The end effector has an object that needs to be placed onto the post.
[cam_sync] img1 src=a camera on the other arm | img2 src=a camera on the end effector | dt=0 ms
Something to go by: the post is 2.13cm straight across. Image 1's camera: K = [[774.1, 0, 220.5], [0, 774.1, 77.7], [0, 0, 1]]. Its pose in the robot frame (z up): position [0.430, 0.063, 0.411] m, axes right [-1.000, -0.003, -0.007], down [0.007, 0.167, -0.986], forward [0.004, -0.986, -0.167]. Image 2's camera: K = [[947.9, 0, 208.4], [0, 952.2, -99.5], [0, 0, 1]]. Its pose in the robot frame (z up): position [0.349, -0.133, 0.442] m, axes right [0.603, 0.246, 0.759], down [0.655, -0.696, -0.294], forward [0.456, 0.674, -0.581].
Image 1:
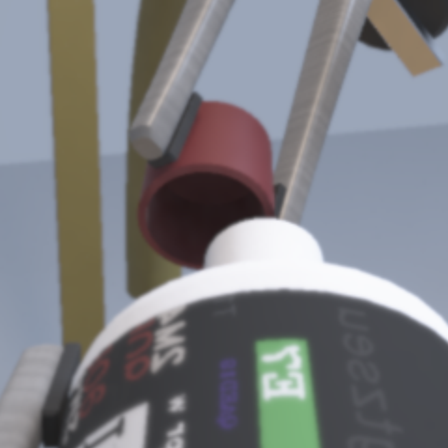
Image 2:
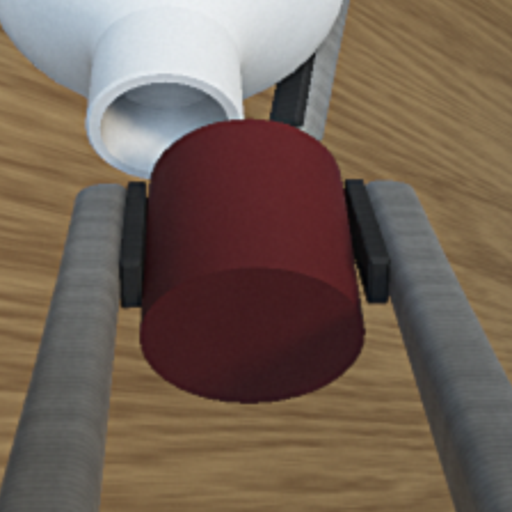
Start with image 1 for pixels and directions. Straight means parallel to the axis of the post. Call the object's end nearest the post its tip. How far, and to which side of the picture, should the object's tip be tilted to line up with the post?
2° to the right
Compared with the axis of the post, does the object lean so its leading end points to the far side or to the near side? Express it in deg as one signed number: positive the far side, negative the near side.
0
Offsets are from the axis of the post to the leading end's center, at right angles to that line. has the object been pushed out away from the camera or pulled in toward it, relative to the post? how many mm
pulled in toward the camera, 5.5 mm
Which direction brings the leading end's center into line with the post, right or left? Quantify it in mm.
Right, 10.4 mm
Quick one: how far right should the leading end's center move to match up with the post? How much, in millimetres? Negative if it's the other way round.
10.4
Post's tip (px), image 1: [263, 263]
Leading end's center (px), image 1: [205, 220]
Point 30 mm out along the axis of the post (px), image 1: [256, 166]
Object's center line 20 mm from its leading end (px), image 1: [210, 157]
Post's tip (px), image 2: [165, 129]
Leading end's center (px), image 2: [245, 186]
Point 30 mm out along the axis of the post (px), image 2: [161, 340]
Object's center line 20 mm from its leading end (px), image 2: [251, 324]
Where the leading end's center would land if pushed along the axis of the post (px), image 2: [243, 154]
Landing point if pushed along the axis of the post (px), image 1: [205, 240]
